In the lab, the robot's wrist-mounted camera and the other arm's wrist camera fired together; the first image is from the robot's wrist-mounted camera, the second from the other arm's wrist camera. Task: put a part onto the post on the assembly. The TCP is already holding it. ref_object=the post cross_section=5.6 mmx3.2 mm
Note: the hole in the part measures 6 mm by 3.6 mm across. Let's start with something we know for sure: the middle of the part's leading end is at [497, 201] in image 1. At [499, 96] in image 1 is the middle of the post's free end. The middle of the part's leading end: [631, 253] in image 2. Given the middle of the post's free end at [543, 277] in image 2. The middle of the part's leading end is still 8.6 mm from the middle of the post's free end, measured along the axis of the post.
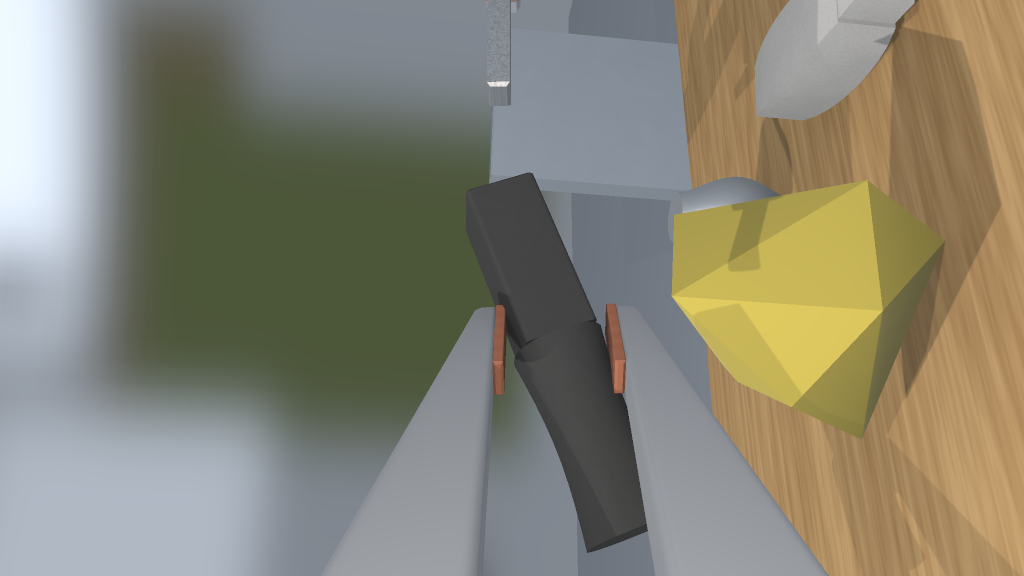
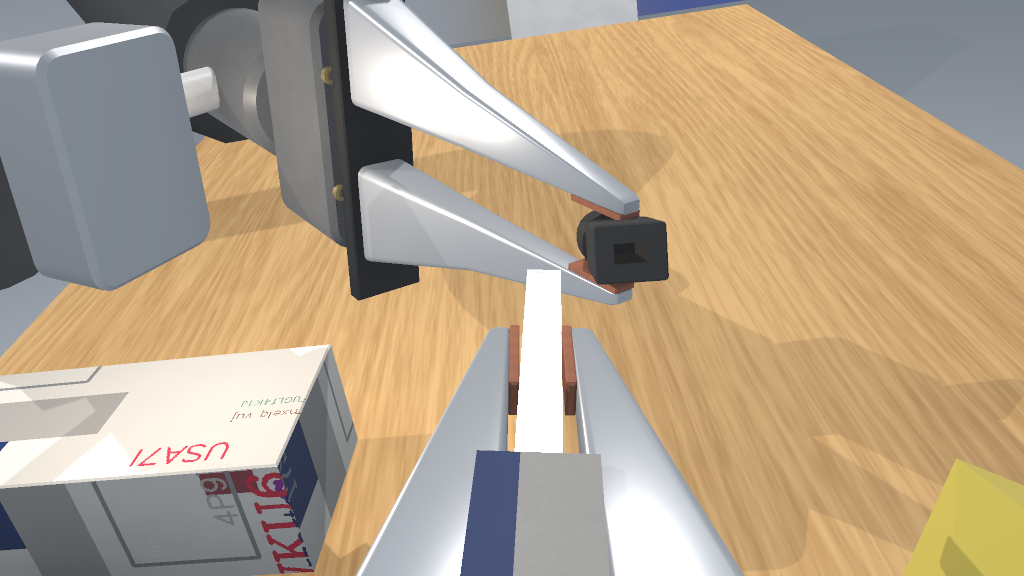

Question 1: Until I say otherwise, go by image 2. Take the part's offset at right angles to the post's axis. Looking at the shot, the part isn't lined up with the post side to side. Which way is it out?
Right

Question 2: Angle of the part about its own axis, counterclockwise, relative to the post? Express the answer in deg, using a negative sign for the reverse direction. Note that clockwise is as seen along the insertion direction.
-5

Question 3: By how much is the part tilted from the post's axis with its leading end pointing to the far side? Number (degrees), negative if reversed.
-20

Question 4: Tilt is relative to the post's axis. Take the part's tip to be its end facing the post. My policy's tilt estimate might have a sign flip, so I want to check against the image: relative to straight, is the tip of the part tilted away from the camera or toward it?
The tip is tilted toward the camera.

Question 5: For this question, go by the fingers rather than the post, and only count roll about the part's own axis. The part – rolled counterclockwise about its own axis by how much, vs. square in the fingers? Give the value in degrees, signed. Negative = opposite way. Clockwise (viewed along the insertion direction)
-5

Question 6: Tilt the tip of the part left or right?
Left

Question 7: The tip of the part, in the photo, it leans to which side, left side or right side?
right
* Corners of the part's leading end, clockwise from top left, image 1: [465, 189], [532, 170], [526, 213], [465, 231]
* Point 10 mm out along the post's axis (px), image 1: [498, 158]
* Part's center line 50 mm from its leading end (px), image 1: [628, 517]
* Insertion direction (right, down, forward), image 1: [0.00, -0.93, 0.37]
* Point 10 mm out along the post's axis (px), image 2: [544, 252]
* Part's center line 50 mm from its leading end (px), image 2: [607, 236]
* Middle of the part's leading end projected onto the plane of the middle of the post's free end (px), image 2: [635, 274]
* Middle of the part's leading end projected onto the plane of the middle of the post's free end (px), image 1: [498, 152]
